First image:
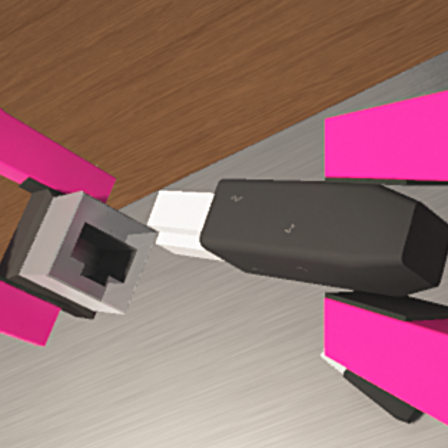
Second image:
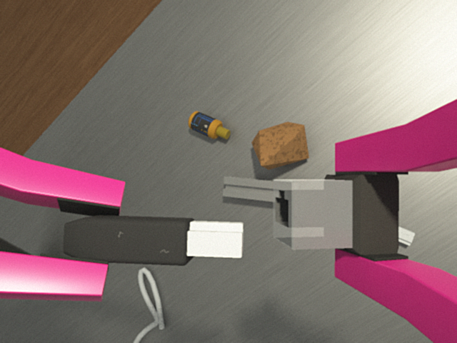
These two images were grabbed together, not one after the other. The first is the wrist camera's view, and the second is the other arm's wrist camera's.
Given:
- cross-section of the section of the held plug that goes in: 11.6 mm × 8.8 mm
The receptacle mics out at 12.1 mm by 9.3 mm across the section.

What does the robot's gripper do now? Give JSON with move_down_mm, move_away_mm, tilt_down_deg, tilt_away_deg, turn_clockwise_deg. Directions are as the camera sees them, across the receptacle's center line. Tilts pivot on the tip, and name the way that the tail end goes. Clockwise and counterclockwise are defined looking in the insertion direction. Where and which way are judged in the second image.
{"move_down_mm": -8.3, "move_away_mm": -7.9, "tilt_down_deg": 3, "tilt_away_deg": -13, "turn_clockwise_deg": 3}
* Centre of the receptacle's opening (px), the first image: [104, 252]
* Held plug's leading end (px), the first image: [174, 220]
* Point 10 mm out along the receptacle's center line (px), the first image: [127, 251]
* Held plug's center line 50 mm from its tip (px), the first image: [425, 244]
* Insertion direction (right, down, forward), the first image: [-0.42, 0.13, 0.90]
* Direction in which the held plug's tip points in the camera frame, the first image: [-0.59, 0.00, 0.81]
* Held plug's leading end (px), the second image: [242, 242]
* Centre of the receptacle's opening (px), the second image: [281, 211]
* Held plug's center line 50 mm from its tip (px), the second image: [73, 236]
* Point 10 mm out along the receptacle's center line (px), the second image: [245, 212]
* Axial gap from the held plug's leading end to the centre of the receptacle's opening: 9.4 mm
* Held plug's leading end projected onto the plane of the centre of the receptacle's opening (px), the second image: [274, 241]
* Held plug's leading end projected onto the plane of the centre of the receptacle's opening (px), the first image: [151, 223]
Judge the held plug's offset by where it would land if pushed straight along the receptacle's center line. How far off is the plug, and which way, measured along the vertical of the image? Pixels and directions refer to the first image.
4.8 mm toward the top
